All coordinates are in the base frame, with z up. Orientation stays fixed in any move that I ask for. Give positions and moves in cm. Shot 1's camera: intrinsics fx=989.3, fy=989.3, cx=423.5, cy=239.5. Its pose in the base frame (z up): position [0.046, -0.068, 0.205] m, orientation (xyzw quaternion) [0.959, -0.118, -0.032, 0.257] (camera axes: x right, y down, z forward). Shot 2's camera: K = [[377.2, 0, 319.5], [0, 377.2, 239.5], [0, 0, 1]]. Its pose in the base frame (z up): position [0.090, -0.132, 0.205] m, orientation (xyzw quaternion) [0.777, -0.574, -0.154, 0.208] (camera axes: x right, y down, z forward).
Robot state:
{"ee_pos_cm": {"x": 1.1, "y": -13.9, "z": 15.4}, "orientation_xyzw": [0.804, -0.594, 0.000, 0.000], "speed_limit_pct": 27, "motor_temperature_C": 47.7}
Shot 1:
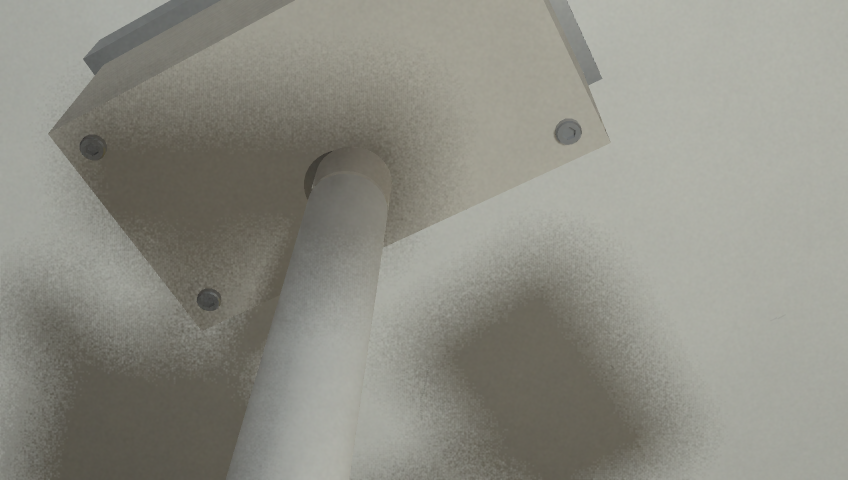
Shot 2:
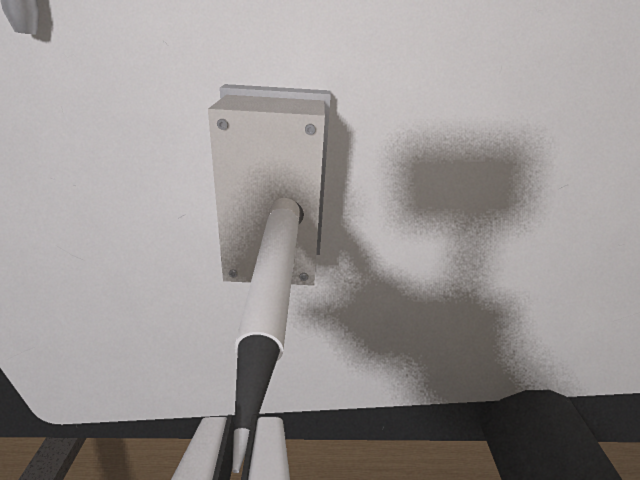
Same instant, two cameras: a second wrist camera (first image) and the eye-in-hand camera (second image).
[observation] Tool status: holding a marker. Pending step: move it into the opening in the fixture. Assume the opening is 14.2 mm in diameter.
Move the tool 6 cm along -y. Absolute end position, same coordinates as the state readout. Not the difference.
{"x": 1.1, "y": -19.9, "z": 15.4}
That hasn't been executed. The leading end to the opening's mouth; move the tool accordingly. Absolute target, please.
{"x": 0.9, "y": -14.1, "z": 15.3}
